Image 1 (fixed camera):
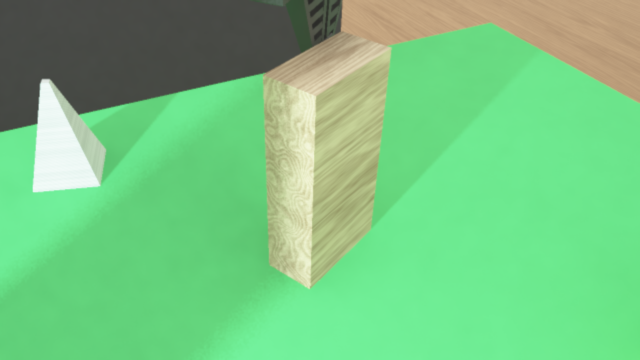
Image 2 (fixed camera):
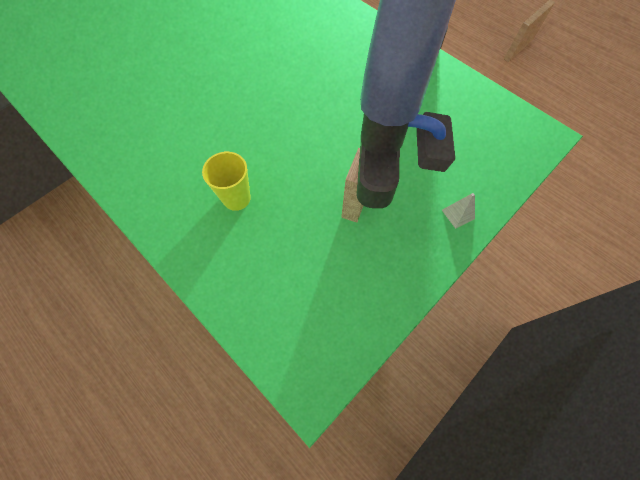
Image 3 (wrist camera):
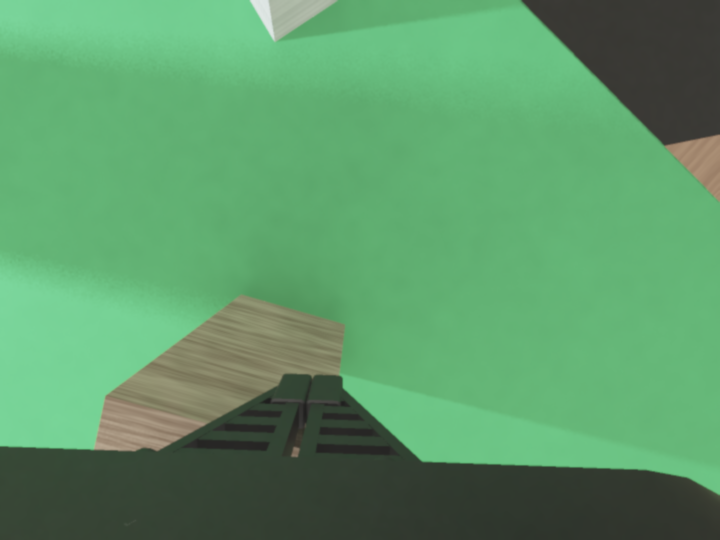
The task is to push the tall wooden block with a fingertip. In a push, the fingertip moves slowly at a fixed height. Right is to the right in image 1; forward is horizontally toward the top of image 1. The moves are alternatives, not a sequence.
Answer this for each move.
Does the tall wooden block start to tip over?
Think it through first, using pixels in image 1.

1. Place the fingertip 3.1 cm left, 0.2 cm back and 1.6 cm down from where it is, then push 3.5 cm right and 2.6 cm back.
Center of mass: (325, 164)
Path: (257, 96) to (325, 125)
The push is 8.1 cm up, and the edge of the base is 1.4 cm past the center of mass.
Tipping takes table friction over about 0.2, and most tables have more.
Answer: Yes

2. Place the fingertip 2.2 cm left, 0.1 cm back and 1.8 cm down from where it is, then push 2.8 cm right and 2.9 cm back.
Center of mass: (325, 164)
Path: (275, 99) to (329, 131)
The push is 7.9 cm up, and the edge of the base is 1.5 cm past the center of mass.
Tipping takes table friction over about 0.2, and most tables have more.
Answer: Yes
